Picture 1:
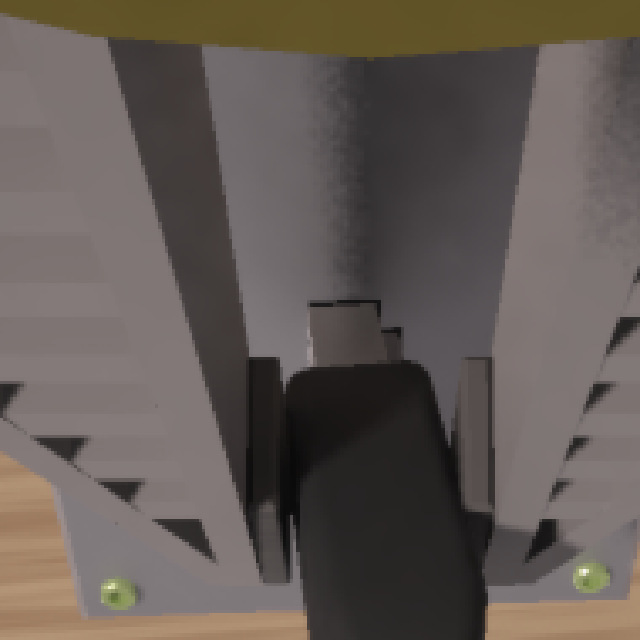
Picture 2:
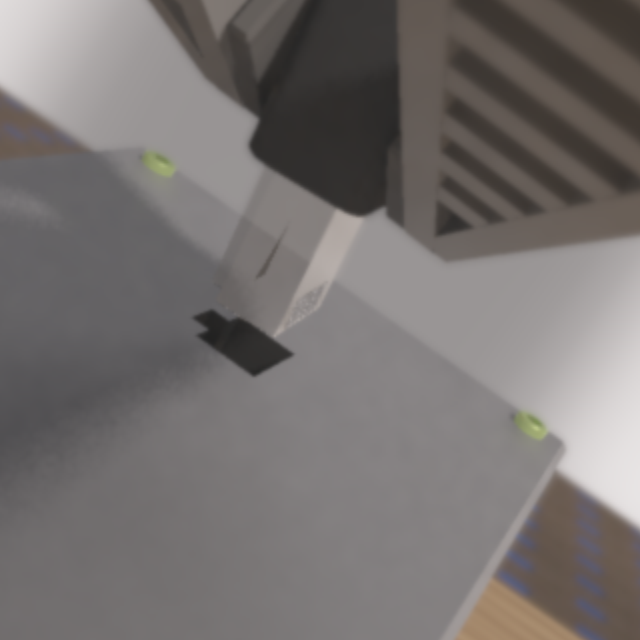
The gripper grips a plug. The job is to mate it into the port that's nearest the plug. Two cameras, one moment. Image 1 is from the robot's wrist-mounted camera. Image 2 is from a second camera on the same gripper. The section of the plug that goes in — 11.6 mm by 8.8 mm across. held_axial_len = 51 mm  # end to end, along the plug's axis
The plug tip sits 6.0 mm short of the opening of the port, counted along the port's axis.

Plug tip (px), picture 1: (341, 358)
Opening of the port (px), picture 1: (345, 352)
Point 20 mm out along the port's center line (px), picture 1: (353, 483)
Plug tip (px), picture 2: (268, 306)
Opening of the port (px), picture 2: (247, 345)
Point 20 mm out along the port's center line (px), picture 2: (347, 180)
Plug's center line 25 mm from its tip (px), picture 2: (378, 77)
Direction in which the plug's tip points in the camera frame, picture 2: [-0.43, 0.80, 0.42]
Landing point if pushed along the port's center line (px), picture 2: (238, 355)
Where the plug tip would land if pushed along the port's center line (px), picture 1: (339, 322)

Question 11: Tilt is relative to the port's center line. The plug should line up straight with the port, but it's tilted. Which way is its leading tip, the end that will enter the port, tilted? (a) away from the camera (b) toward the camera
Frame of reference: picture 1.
a

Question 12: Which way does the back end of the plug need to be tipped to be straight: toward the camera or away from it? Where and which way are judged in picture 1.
The back end needs to be tipped away from the camera.

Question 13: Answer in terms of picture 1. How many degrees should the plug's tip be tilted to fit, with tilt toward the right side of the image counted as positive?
4°

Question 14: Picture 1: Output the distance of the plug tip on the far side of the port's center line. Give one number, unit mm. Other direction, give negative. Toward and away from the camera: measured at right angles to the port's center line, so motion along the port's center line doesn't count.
-3.6

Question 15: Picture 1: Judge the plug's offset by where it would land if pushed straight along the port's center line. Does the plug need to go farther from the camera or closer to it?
Farther from the camera, by 3.6 mm.
